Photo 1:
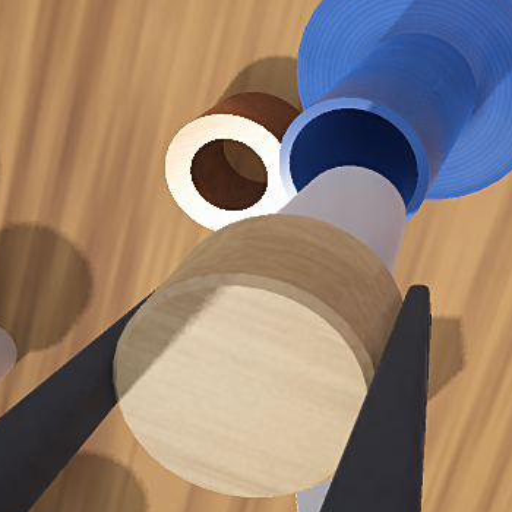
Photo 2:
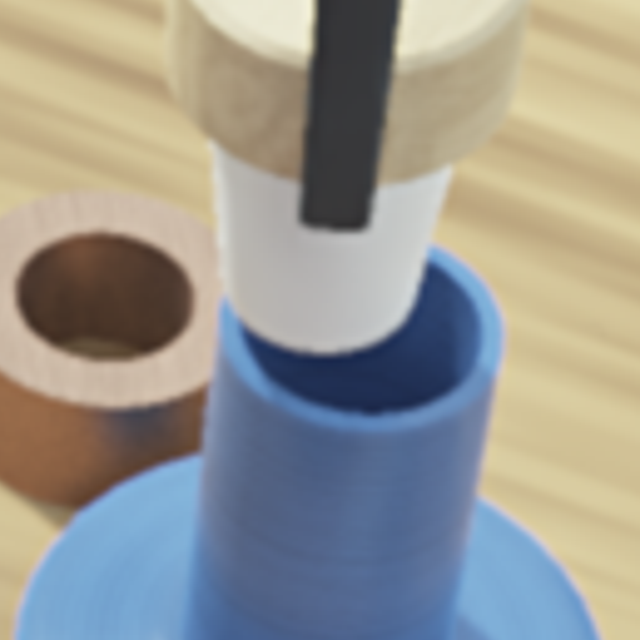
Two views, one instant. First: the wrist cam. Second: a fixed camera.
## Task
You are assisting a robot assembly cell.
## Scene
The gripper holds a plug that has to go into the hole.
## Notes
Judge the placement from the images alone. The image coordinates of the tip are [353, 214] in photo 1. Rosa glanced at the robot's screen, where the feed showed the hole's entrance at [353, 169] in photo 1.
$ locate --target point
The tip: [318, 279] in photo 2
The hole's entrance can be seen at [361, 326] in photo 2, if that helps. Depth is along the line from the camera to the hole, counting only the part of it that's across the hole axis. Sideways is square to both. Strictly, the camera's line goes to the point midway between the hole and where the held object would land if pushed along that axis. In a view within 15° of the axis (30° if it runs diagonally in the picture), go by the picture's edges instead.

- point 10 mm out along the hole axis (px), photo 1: [333, 194]
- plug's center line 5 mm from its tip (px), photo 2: [322, 243]
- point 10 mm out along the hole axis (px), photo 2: [372, 251]
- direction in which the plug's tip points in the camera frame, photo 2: [-0.03, 0.57, 0.82]
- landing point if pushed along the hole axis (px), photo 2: [310, 338]
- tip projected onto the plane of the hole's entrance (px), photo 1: [368, 193]

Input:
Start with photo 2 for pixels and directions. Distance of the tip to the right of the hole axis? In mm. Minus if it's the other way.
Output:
-5

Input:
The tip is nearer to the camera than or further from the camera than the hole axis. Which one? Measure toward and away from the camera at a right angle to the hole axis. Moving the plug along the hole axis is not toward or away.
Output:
nearer

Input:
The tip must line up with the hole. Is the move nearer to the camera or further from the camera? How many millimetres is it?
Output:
3 mm further

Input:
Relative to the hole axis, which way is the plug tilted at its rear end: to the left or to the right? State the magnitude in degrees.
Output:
1° left
